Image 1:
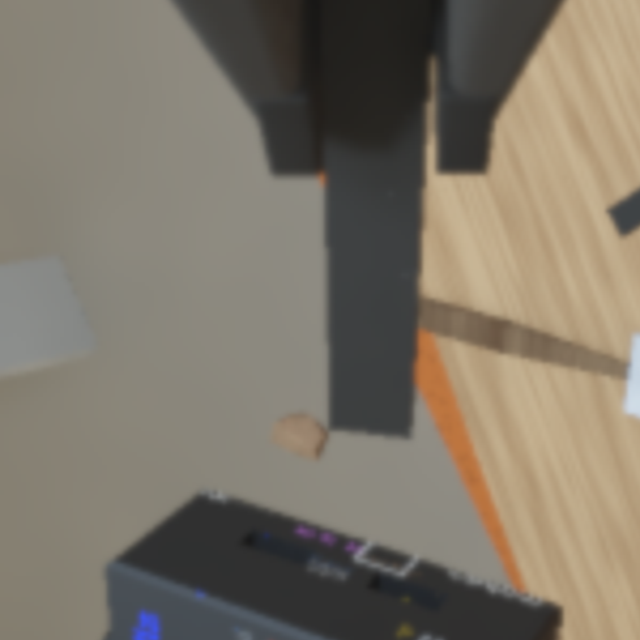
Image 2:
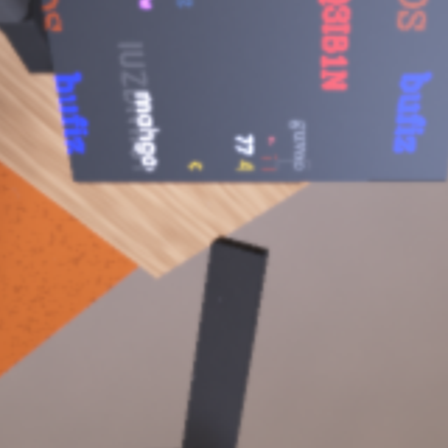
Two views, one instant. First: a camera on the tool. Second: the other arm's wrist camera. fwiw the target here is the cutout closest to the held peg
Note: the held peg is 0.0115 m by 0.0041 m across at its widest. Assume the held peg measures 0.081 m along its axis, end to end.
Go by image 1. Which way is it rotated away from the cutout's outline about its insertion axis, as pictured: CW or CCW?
CCW
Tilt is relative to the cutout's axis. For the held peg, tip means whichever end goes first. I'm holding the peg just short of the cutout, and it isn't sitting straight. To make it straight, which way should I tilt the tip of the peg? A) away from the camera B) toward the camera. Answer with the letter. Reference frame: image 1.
B
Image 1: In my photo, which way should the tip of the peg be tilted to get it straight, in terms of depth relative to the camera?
Toward the camera
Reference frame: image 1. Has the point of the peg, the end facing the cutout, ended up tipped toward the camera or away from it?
Away from it
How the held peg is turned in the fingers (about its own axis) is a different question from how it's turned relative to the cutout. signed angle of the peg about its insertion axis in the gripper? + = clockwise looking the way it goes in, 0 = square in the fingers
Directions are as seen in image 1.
+8°
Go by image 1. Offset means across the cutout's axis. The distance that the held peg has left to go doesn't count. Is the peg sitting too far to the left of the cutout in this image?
Yes
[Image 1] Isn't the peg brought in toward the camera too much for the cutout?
No
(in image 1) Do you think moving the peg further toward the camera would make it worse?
No
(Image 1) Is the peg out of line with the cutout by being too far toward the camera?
No
